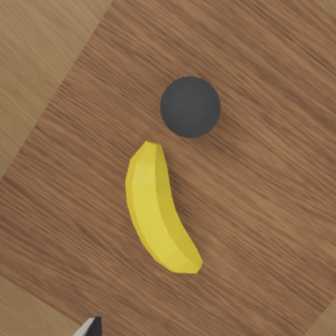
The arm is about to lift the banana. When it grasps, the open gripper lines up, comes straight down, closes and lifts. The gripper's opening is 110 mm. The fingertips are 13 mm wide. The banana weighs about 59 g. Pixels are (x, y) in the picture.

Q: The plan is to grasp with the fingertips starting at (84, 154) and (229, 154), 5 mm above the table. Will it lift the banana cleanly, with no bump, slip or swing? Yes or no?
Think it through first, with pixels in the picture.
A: Way in: clear.
The fingers overlap it by 19 mm from their tips.
Width at the pads: 26 mm
Once gripped, the pads press on it about 15° from head-on.
Weight: about 59 g
Center of mass: (159, 215), 43 mm horizontally from the middle of where it's gripped
The pads can hold that.
Answer: Yes
